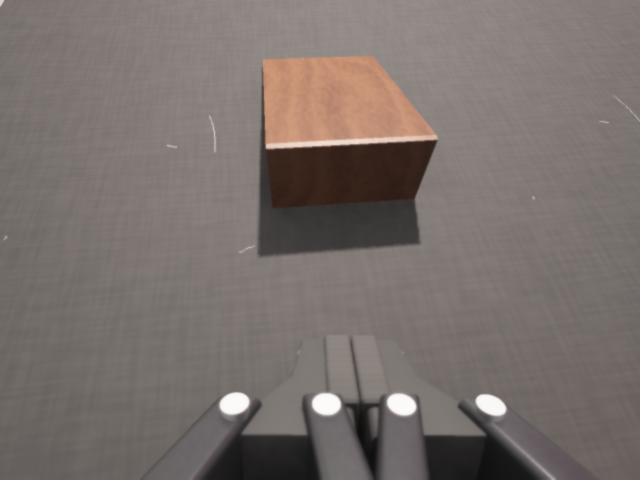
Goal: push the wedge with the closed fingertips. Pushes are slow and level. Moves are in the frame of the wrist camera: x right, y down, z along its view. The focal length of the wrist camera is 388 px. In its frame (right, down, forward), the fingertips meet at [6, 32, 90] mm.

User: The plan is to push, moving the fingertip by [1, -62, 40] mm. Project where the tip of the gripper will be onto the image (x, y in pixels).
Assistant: [340, 149]

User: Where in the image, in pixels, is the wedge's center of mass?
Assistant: [335, 123]

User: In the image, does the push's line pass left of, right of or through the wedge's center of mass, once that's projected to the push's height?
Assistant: Through it

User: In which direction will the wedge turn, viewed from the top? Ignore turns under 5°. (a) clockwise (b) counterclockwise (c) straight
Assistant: c

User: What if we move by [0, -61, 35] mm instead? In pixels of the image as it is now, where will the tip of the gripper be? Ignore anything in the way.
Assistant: [339, 150]
